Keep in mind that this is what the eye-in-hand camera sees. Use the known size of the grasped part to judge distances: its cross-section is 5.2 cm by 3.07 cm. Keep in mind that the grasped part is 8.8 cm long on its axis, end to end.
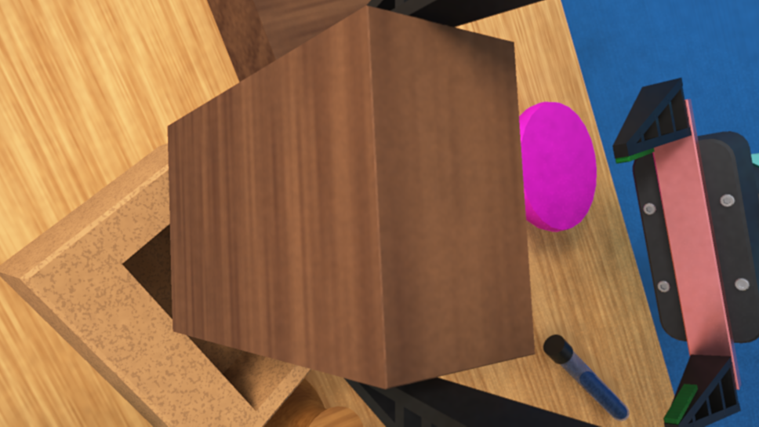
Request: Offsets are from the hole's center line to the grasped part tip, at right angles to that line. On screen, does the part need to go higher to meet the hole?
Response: No
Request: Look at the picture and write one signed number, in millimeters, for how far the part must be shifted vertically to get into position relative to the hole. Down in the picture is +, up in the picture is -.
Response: +18.8 mm
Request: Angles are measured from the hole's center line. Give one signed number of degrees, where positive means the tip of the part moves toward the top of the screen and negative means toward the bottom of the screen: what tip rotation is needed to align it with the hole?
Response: 2
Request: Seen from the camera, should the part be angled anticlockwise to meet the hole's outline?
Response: Yes
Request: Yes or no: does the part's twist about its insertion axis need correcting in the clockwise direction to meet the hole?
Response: No
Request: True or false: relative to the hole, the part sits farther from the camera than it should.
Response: False
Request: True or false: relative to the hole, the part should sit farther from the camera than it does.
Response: True
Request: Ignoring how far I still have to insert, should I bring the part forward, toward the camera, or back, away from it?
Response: I should bring it back.
